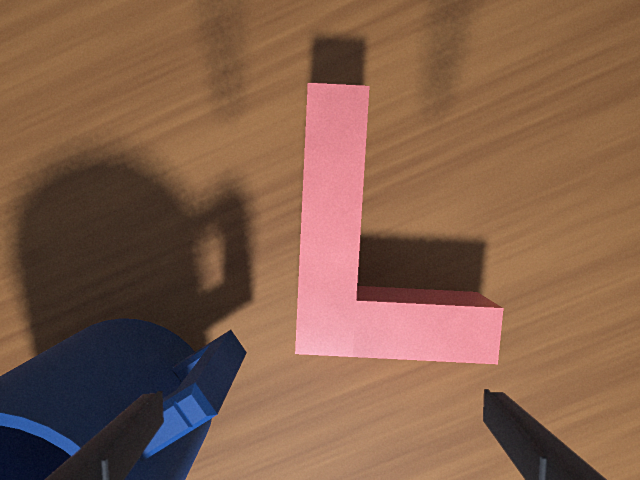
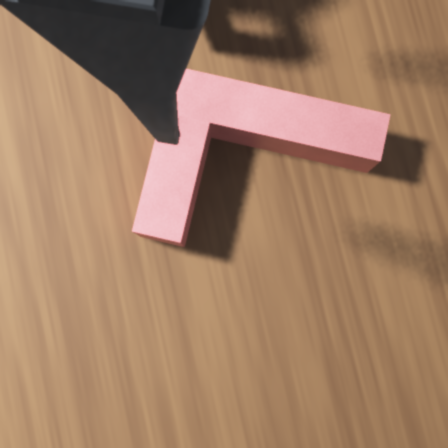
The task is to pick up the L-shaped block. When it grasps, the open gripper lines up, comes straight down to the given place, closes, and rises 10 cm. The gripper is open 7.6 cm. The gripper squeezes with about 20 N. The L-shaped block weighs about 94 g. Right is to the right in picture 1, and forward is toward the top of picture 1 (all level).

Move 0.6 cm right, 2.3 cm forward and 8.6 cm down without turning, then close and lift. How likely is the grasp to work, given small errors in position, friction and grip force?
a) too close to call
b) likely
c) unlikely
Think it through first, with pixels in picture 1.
Open fingertips: (248, 257) and (421, 256)
Their height above the table: 0.8 cm
Way in: clear.
The fingers overlap it by 2.0 cm from their tips.
Width at the pads: 2.2 cm
Once gripped, the pads press on it head-on.
Weight: about 94 g
Center of mass: (362, 258), 1.4 cm horizontally from the middle of where it's gripped
The pads can hold that.
Answer: b

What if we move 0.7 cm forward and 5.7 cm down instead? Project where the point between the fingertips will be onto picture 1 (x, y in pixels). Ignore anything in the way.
(322, 311)

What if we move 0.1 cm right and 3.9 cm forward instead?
(328, 243)

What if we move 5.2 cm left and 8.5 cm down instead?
(205, 308)
